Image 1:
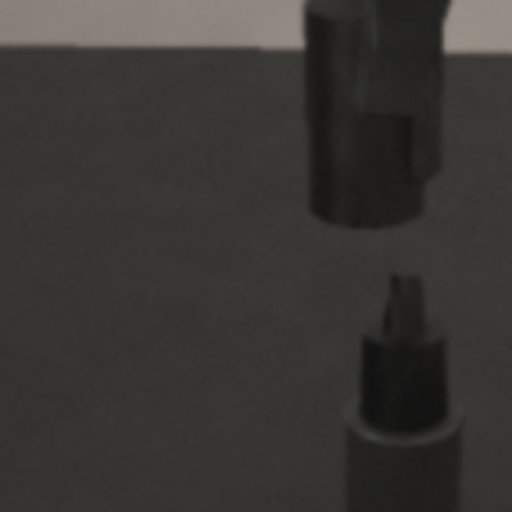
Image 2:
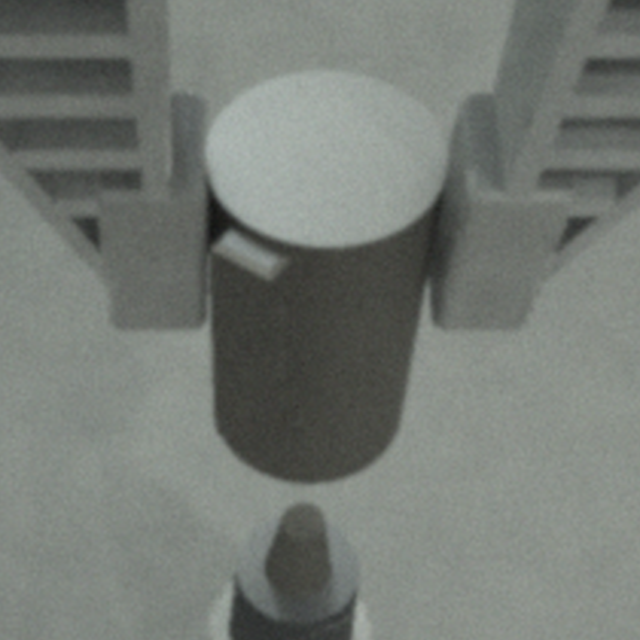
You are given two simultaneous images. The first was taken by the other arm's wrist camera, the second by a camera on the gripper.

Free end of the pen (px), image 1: x=405, y=270
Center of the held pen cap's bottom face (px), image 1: x=366, y=205
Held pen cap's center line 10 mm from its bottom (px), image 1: x=366, y=145
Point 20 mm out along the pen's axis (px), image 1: x=407, y=152
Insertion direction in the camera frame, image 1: [-0.03, 0.93, 0.38]
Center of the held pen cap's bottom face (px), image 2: x=307, y=406
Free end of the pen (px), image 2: x=303, y=521
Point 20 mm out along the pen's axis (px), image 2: x=316, y=409
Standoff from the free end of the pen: 11.5 mm
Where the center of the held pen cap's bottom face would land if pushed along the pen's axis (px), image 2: x=300, y=469
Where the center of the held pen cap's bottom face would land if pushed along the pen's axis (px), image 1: x=366, y=273

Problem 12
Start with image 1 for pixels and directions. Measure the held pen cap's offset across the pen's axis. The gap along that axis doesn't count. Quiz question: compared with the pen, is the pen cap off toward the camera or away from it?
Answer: Toward it

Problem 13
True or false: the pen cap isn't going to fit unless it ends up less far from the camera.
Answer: False

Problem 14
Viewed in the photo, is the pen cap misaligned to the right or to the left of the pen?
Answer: Left

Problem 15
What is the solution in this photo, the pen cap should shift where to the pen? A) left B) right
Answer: B

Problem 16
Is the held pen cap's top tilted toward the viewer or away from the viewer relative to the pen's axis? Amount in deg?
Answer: Toward, 1°
